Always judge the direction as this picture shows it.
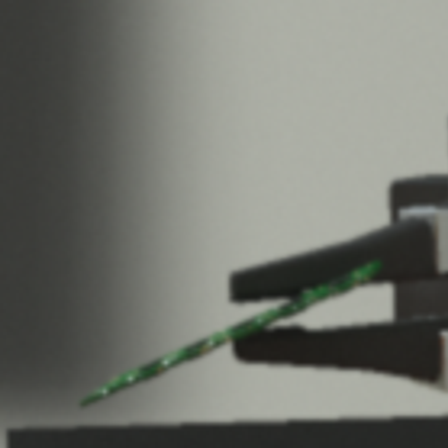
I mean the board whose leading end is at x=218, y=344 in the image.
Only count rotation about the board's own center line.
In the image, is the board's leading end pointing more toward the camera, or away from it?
Toward

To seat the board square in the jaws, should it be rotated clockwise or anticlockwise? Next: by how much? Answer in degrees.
22° clockwise
